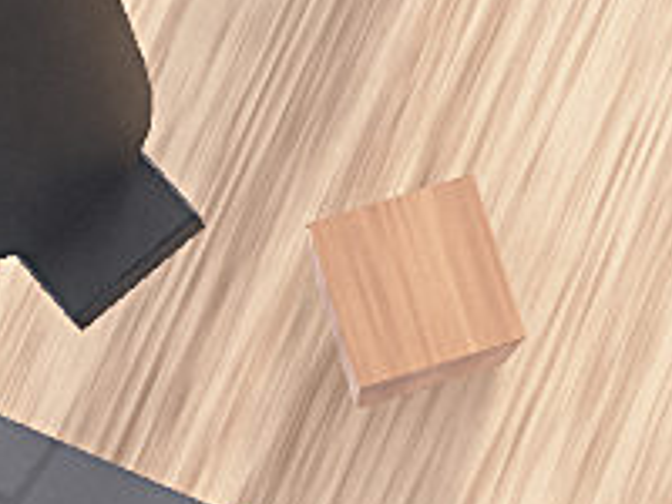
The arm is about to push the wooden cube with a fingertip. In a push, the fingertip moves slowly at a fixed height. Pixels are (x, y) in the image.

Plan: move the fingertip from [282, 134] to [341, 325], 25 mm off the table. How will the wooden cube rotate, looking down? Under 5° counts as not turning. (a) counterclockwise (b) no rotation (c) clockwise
a
